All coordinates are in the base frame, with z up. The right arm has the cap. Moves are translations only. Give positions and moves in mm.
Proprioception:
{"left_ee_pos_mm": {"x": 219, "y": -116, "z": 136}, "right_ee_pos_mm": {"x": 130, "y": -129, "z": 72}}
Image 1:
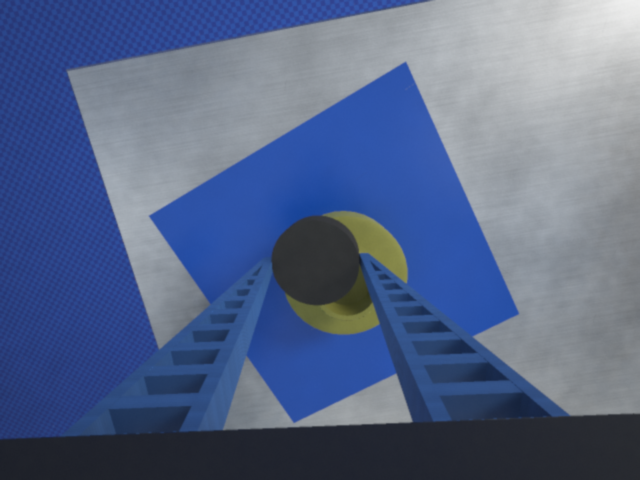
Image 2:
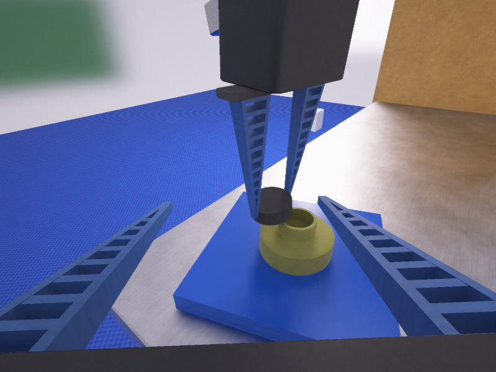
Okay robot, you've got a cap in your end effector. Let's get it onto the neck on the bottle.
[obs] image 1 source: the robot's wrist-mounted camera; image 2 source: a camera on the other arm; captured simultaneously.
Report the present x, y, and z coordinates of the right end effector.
{"x": 130, "y": -129, "z": 72}

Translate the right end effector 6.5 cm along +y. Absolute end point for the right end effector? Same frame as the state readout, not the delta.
{"x": 130, "y": -64, "z": 72}
